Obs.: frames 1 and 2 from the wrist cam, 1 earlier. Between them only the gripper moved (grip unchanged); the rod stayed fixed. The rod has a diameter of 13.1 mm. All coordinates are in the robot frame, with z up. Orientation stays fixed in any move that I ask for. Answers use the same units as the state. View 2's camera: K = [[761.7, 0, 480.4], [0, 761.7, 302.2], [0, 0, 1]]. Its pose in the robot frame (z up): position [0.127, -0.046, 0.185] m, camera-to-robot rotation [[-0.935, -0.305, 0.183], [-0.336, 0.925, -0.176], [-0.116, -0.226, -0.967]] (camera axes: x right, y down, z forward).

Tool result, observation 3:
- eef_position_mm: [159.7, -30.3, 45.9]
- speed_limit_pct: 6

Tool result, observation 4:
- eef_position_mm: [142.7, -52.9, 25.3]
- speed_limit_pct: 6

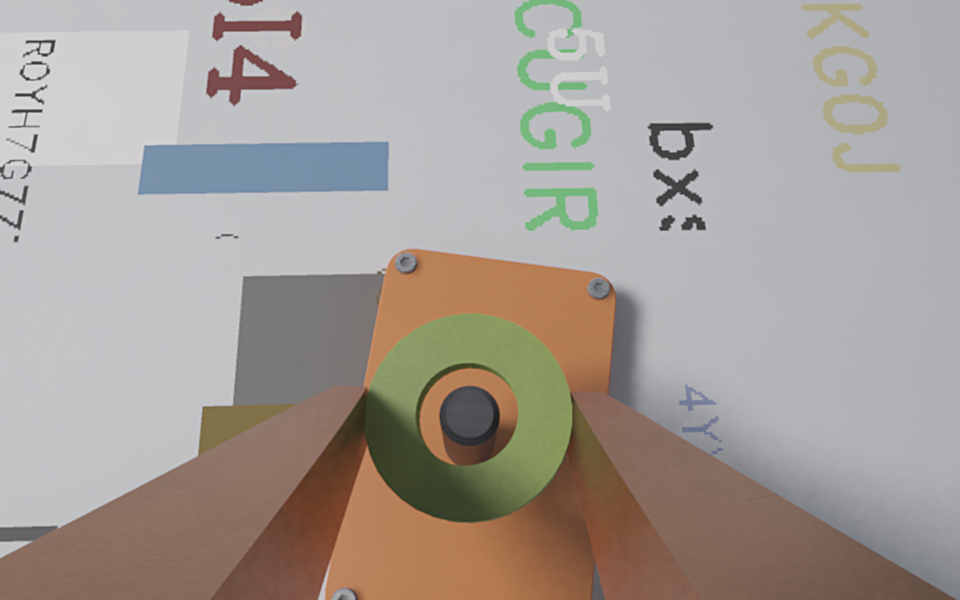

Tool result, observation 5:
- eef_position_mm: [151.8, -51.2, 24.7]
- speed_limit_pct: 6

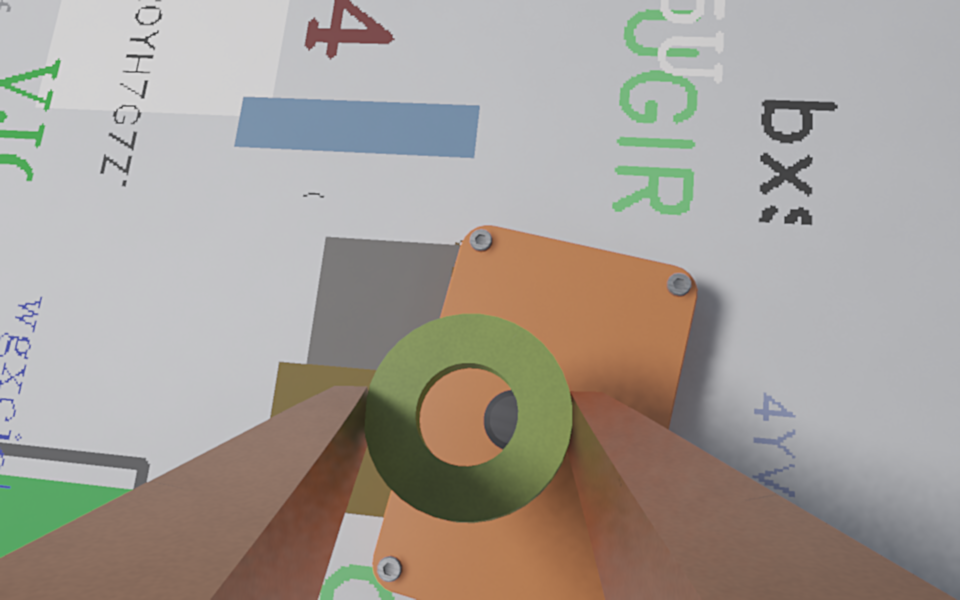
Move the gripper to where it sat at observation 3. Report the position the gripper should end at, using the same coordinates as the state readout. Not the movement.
[159.7, -30.3, 45.9]
